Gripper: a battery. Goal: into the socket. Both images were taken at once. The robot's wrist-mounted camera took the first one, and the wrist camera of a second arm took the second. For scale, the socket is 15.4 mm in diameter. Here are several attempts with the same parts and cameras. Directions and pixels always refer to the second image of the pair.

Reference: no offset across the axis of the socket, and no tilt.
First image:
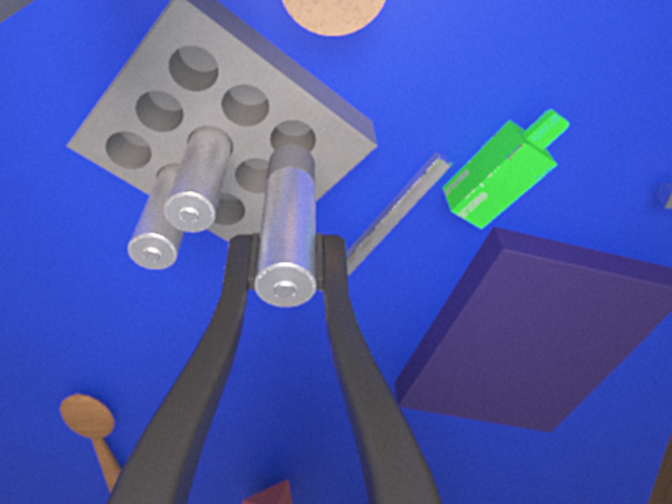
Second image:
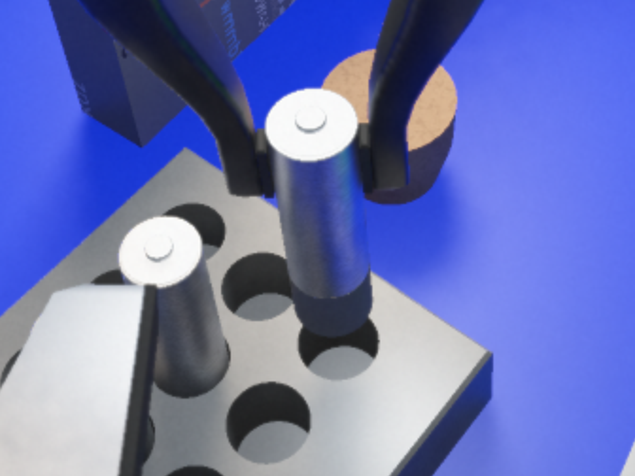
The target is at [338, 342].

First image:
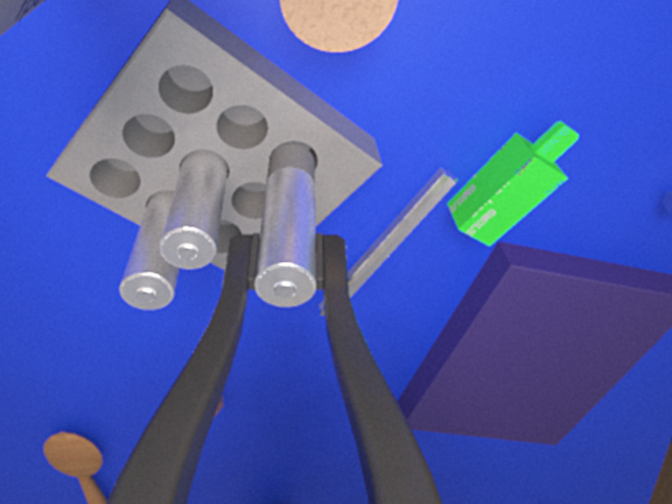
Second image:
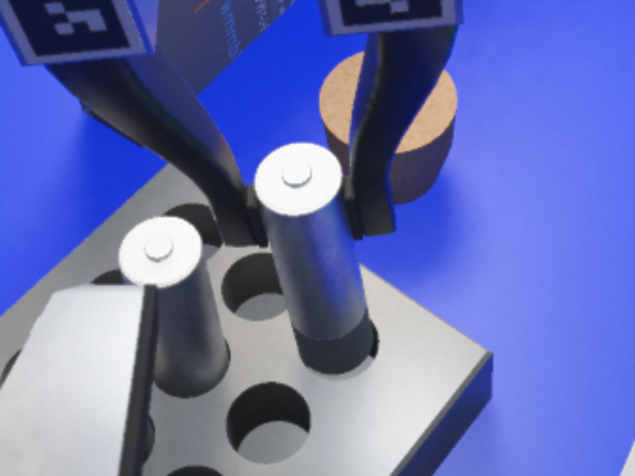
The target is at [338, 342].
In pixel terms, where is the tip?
[335, 340]

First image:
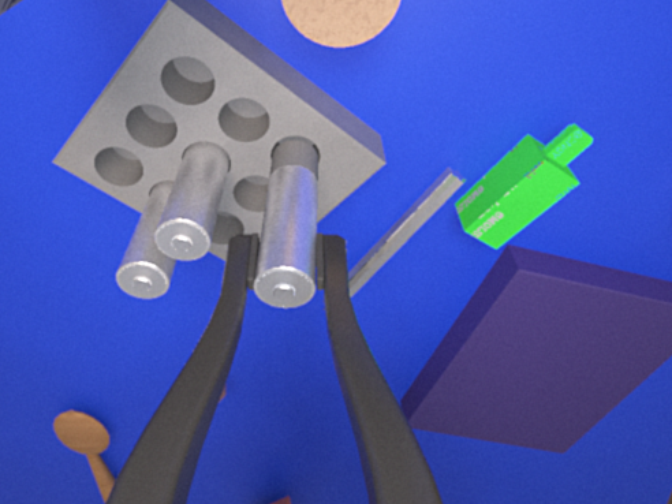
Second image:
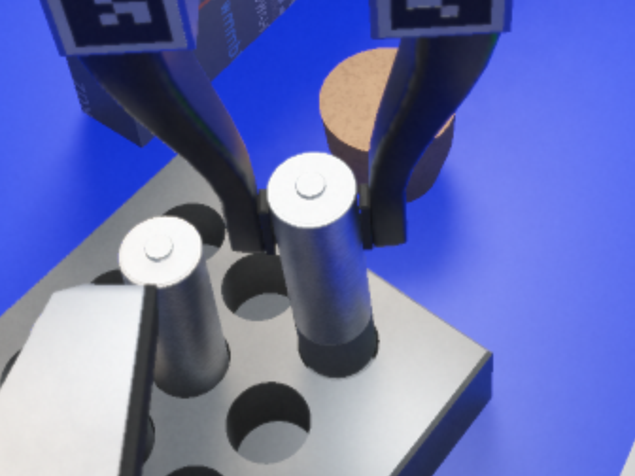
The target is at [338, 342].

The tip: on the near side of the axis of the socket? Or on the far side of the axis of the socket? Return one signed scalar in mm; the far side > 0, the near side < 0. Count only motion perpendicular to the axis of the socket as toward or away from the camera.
0

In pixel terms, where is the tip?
[338, 342]

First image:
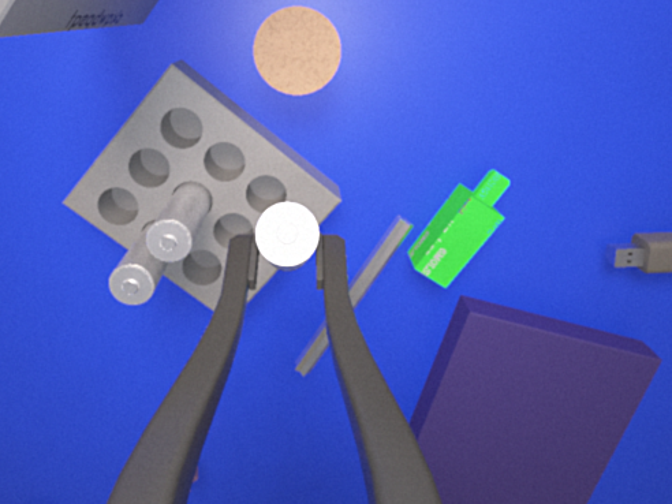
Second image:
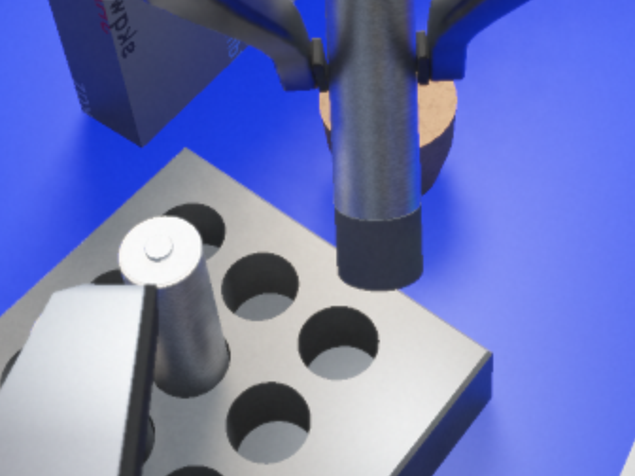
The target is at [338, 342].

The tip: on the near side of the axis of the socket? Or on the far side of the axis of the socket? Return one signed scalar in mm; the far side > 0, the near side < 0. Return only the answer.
-7

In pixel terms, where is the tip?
[380, 272]
